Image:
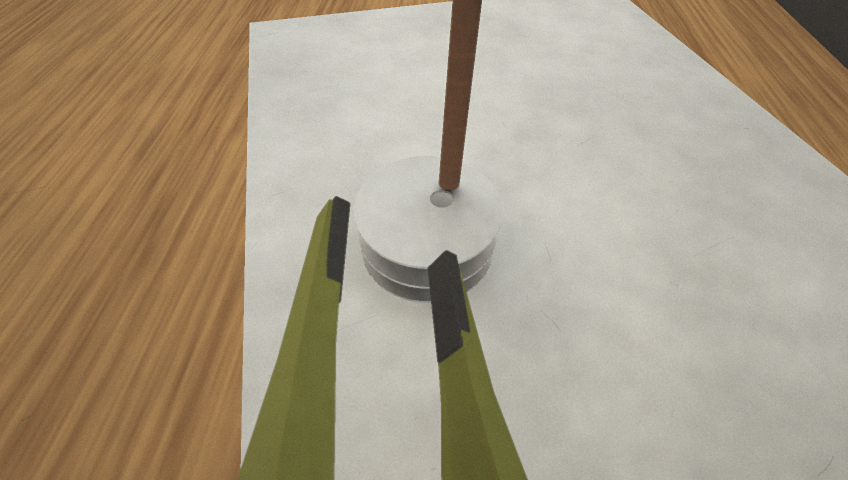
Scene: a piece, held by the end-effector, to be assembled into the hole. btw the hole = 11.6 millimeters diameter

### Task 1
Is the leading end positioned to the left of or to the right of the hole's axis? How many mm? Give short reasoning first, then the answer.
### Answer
Leading end at [449, 183], hole at [441, 198]
Gap along the axis ≈ 1.3 mm
Pushed straight in, it lands at [448, 185]
Its miss has a component of 6.4 px right
Scale that way ≈ 2.04 px/mm
Offset = 6.4 / 2.04 = 3.1 mm
=> right, 3.1 mm
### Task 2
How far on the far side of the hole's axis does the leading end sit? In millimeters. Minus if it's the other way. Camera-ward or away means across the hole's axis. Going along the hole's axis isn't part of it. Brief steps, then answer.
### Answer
Leading end at [449, 183], hole at [441, 198]
Gap along the axis ≈ 1.3 mm
Pushed straight in, it lands at [448, 185]
Its miss has a component of 13.7 px to the far side
Scale that way ≈ 1.48 px/mm
Offset = 13.7 / 1.48 = 9.3 mm
=> 9.3
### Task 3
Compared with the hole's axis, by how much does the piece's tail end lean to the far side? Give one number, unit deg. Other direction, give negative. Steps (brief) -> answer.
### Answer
Leading end at [449, 183]
50 mm back along its center line: [458, 85]
If it were straight, that would be at [455, 93]
The difference has a component of 8.8 px to the far side
At about 1.43 px/mm, that's 8.8 / 1.43 = 6.2 mm
Its tail end leans asin(6.2 / 50) = 7° that way, so its leading end points to the near side
=> 7
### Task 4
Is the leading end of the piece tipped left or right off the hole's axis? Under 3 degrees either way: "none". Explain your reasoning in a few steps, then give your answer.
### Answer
Leading end at [449, 183]
50 mm back along its center line: [458, 85]
If it were straight, that would be at [455, 93]
The difference has a component of 2.8 px right
At about 2.49 px/mm, that's 2.8 / 2.49 = 1.1 mm
Its tail end leans asin(1.1 / 50) = 1° that way, so its leading end points left
=> none
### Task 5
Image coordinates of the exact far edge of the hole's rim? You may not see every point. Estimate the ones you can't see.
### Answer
[442, 190]
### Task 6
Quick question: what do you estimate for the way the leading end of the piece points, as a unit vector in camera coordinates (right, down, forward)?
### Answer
[-0.04, 0.70, 0.72]
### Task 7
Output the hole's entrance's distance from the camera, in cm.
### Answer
20.0 cm
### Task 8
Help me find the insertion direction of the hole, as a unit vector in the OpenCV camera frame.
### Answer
[0.00, 0.61, 0.80]
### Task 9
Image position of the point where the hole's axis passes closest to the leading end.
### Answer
[441, 196]
